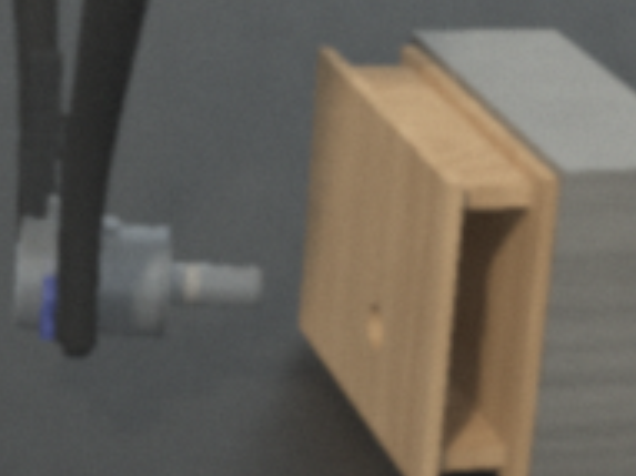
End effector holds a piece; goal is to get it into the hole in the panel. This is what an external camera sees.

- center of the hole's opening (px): (375,326)
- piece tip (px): (259,289)
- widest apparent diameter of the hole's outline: 46 px
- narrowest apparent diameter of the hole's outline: 14 px
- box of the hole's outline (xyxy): [368, 303, 382, 349]
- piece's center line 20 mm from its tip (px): (116,279)
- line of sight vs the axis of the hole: 72°
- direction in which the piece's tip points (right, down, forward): [0.98, 0.07, 0.19]
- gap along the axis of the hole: 16.9 mm
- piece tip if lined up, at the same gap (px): (261,333)
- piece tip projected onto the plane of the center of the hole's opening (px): (373,283)
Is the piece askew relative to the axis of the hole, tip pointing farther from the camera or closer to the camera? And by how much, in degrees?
8° closer
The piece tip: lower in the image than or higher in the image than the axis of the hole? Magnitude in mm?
6.2 mm higher
